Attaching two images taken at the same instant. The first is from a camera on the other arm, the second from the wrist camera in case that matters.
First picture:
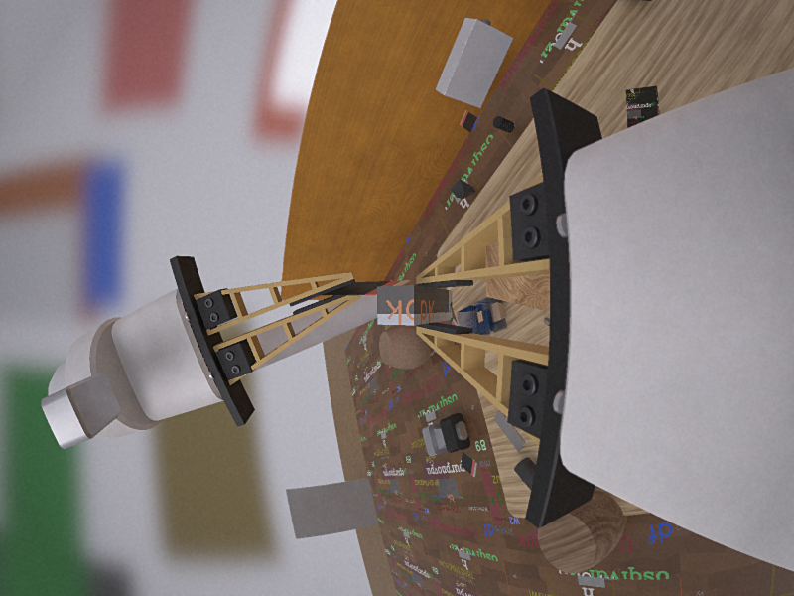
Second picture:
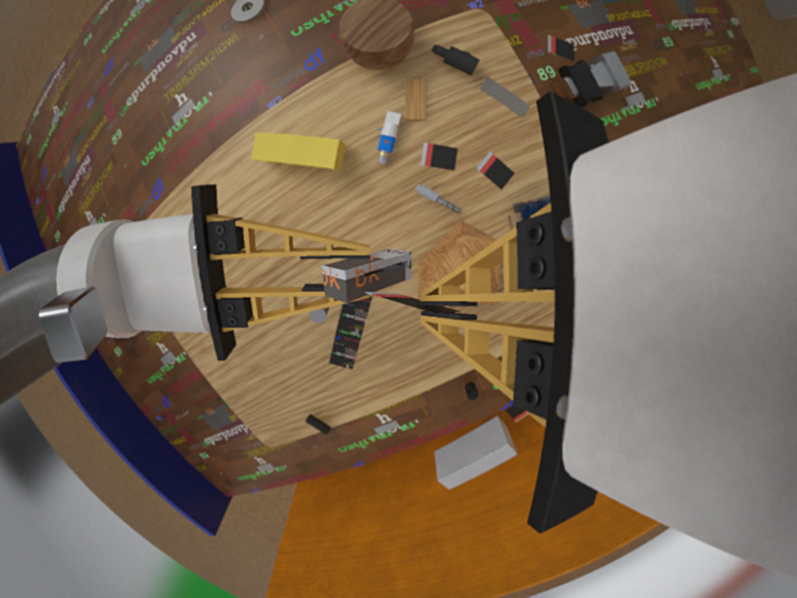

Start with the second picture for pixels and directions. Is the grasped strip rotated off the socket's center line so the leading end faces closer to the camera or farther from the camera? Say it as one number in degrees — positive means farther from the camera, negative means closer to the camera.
-2

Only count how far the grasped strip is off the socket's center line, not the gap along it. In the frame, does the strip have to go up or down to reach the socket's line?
It has to go up in the frame.

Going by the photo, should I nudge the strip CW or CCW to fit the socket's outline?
Nudge it 17° CCW.

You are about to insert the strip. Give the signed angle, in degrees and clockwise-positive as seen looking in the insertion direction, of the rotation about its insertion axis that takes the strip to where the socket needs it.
-17°
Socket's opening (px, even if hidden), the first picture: (405, 311)
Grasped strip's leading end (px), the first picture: (398, 287)
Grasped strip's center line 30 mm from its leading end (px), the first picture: (346, 288)
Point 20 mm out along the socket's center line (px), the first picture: (369, 311)
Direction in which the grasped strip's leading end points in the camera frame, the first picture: [0.88, 0.00, -0.48]
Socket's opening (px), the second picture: (384, 269)
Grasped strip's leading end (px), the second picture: (382, 293)
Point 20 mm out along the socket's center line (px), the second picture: (417, 276)
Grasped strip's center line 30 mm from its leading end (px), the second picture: (434, 308)
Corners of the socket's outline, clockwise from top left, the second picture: (365, 273), (401, 262), (401, 265), (365, 277)
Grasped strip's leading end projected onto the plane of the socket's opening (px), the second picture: (380, 292)
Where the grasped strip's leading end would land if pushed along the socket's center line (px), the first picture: (401, 287)
